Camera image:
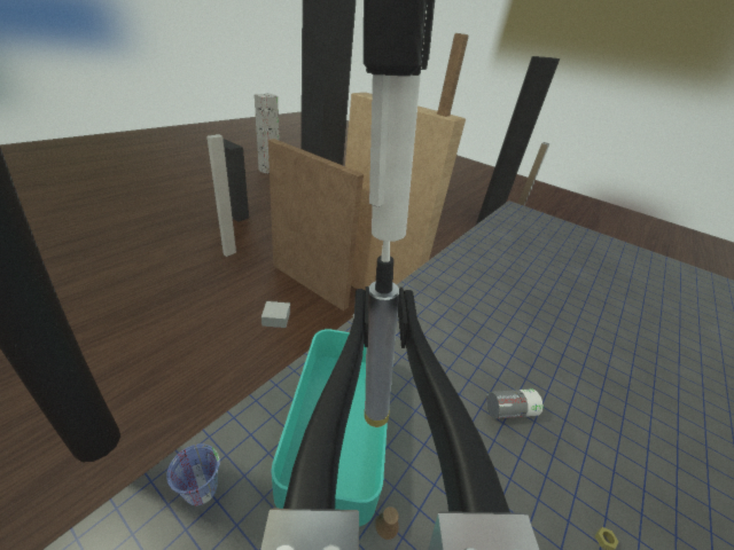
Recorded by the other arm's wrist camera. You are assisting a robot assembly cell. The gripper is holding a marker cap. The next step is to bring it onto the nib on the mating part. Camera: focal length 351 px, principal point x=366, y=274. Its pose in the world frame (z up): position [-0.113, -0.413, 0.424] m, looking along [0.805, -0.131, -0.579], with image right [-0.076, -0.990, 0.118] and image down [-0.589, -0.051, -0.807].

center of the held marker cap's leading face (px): x=388, y=233
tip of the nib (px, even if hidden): x=386, y=238
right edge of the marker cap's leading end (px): x=405, y=234
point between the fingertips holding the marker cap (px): x=398, y=71
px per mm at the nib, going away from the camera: 1.3
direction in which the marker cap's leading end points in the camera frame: [-0.02, 0.82, 0.57]
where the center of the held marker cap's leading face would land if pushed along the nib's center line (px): x=386, y=262

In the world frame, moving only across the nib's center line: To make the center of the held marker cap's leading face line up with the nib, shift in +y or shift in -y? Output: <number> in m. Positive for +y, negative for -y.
-0.002

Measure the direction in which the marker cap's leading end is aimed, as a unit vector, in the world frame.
[-0.03, -0.10, -0.99]

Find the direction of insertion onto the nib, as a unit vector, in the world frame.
[-0.02, -0.10, -0.99]

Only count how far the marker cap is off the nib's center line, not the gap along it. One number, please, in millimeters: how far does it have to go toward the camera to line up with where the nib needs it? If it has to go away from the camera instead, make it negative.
-17 mm

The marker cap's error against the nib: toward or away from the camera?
Toward

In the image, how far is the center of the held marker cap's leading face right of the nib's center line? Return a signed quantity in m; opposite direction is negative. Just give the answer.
0.001
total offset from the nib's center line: 0.017 m
